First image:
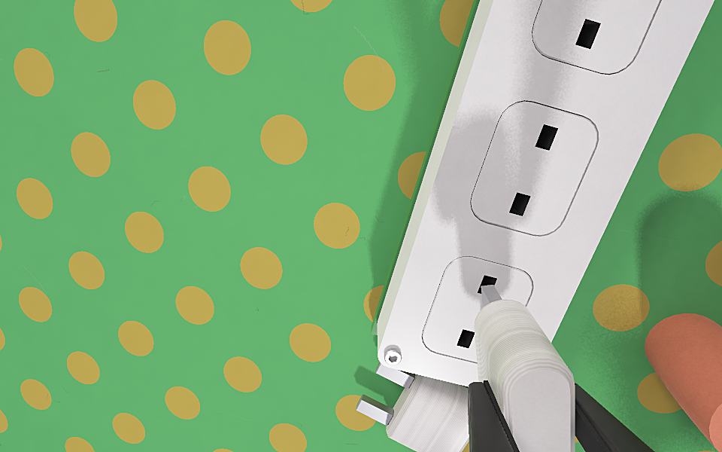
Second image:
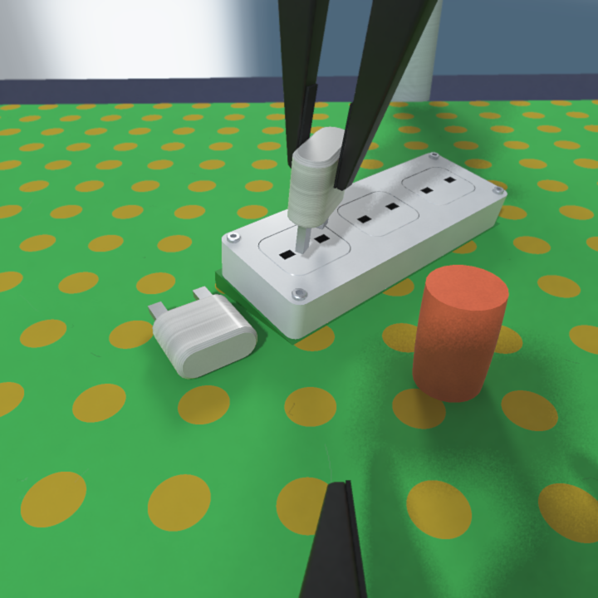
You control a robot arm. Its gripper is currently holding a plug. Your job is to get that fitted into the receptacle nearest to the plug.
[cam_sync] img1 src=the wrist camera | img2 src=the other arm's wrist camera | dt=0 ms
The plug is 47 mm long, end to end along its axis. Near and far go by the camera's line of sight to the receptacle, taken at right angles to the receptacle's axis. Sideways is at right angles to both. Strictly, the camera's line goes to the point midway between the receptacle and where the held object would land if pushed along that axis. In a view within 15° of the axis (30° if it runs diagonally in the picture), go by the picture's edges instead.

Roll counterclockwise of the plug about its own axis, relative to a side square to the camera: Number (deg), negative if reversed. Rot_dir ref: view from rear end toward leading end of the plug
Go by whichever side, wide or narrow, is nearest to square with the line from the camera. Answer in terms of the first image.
-19
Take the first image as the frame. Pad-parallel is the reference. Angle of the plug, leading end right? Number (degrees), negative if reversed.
1
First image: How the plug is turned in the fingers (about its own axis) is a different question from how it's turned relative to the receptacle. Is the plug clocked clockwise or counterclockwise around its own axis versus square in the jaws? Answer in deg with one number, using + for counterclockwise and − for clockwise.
8
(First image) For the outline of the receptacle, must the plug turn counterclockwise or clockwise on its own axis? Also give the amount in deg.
clockwise, 24°
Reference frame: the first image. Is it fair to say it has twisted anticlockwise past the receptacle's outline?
Yes
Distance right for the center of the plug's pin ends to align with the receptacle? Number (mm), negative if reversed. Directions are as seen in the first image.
-2.7
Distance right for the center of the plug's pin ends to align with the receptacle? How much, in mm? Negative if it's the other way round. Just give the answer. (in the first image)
-2.7
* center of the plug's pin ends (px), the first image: [489, 322]
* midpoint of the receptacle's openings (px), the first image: [476, 312]
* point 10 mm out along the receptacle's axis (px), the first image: [483, 328]
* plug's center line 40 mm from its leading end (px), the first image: [530, 407]
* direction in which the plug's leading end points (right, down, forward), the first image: [0.03, -0.32, 0.95]
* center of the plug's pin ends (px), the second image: [311, 237]
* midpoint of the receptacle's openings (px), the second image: [305, 246]
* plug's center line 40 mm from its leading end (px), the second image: [322, 159]
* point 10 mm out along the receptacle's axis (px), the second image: [307, 229]
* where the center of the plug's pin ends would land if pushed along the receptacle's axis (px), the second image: [310, 248]
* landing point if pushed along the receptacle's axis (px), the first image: [484, 312]
